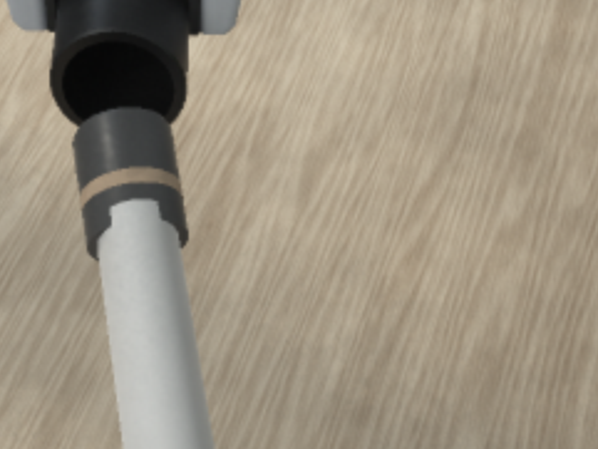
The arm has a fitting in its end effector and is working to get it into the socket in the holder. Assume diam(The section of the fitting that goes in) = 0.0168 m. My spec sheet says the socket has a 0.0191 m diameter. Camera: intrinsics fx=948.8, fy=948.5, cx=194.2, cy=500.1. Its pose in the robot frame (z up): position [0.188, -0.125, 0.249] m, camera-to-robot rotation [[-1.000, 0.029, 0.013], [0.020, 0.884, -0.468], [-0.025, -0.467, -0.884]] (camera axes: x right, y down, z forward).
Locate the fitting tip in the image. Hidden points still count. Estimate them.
(122, 135)

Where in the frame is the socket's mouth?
(118, 89)

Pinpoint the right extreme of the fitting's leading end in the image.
(169, 132)

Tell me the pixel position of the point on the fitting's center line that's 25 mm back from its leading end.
(143, 276)

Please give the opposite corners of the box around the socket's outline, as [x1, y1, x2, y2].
[61, 41, 174, 133]

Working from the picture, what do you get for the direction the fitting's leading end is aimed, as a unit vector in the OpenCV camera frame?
[-0.15, -0.98, 0.16]

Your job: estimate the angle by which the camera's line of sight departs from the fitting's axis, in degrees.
59

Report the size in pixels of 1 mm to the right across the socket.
5.9

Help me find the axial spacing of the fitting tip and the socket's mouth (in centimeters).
1.0

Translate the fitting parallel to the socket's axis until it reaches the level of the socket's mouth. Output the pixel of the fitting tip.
(125, 93)

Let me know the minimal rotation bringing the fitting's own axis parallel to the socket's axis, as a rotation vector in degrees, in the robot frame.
[16, -1, -10]

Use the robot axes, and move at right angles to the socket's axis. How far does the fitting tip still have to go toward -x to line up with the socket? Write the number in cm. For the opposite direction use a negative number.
-0.1

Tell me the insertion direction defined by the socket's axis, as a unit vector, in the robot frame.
[-0.04, -1.00, 0.04]

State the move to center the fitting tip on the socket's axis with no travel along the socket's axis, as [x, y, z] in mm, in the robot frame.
[1.1, 0.0, 0.7]

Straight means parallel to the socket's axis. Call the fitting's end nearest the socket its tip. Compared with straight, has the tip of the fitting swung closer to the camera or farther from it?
closer

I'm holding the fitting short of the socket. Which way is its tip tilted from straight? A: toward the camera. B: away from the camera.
A

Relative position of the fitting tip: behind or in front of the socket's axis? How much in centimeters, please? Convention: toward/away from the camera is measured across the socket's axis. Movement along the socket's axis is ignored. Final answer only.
0.1 cm behind

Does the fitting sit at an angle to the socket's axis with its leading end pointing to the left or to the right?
left

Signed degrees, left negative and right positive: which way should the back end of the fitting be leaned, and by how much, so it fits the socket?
-12°
